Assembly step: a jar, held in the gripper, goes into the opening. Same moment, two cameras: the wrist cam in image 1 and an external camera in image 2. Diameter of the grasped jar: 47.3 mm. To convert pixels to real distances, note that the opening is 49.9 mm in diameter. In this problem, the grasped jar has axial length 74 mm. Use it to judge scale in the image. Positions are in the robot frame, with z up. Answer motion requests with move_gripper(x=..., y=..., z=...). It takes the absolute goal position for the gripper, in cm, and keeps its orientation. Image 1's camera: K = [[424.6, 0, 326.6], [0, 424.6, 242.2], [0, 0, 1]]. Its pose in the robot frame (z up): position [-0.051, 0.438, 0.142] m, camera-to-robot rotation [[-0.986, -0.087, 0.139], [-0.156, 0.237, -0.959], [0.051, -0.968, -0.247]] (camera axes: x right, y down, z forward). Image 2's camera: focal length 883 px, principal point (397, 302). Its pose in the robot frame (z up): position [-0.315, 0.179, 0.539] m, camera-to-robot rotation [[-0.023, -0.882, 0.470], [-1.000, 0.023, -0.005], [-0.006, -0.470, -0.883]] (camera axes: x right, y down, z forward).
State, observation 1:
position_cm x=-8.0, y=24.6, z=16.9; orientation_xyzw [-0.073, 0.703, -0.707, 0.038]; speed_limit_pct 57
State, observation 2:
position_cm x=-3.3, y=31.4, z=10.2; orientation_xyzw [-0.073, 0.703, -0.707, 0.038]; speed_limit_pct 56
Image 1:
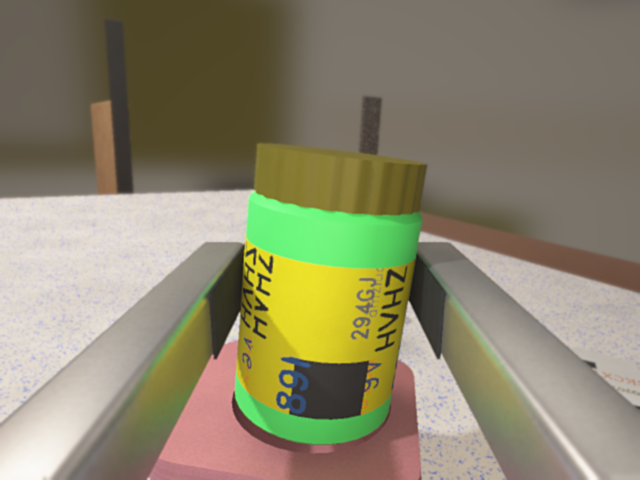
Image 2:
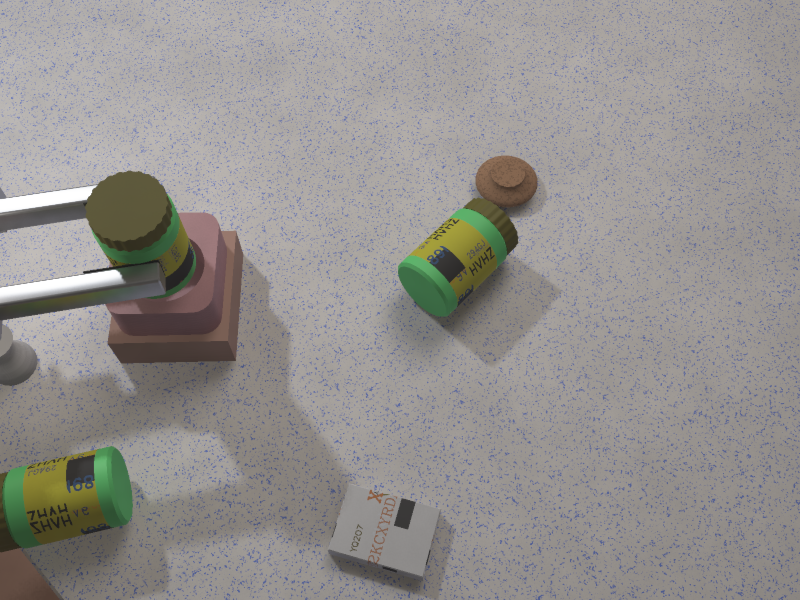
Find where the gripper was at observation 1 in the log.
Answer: x=-8.0, y=24.6, z=16.9
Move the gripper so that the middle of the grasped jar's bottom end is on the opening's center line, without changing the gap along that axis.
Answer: move_gripper(x=-3.2, y=31.1, z=10.2)
